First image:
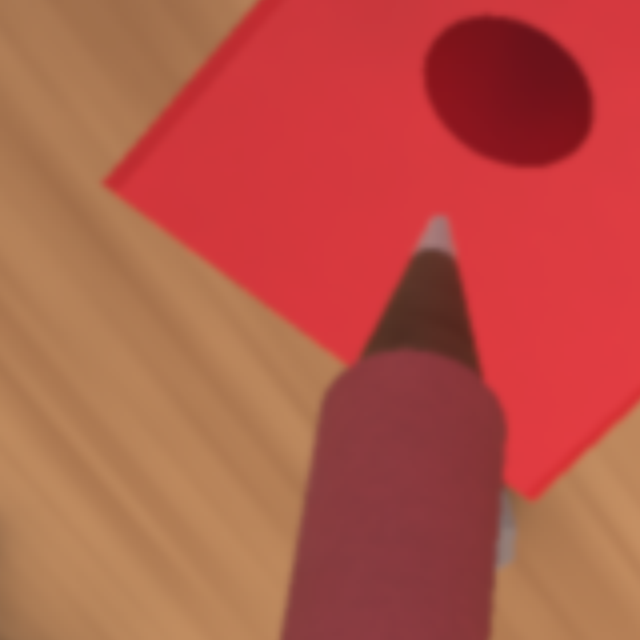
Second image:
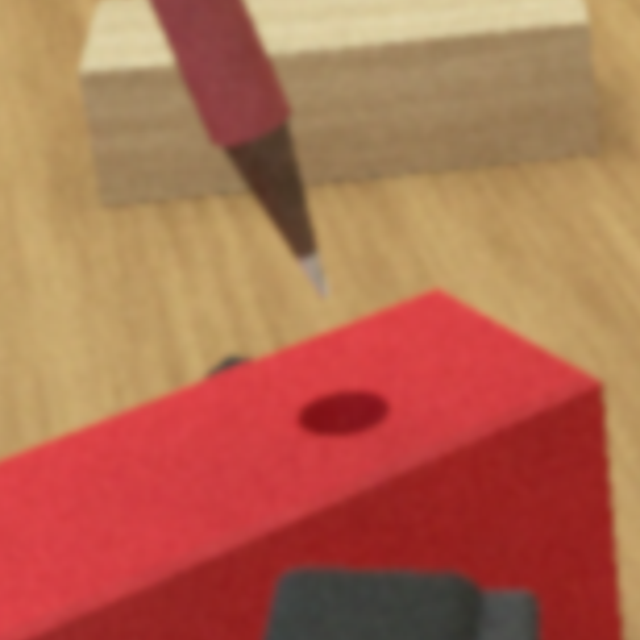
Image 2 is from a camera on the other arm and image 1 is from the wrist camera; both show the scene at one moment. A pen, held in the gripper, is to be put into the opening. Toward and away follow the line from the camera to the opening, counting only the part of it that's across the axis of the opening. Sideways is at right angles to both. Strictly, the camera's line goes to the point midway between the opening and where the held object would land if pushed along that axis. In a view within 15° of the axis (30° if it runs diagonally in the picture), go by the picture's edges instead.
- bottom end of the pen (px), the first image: x=439, y=222
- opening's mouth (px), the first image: x=509, y=92
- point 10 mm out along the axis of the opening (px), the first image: x=457, y=171
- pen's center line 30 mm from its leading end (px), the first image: x=402, y=513
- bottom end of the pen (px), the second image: x=325, y=295
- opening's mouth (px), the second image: x=343, y=413
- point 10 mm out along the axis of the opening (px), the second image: x=333, y=337
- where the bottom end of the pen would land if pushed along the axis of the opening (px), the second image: x=339, y=410
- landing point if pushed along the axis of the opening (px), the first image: x=519, y=100

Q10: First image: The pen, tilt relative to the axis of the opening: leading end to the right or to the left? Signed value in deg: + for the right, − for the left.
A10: -12

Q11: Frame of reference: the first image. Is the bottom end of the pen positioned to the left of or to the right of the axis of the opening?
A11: right

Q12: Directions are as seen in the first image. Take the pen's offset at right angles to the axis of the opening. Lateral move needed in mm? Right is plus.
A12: -0.8 mm

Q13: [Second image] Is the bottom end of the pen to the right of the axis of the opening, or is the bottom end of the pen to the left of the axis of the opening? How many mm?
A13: left, 0.4 mm
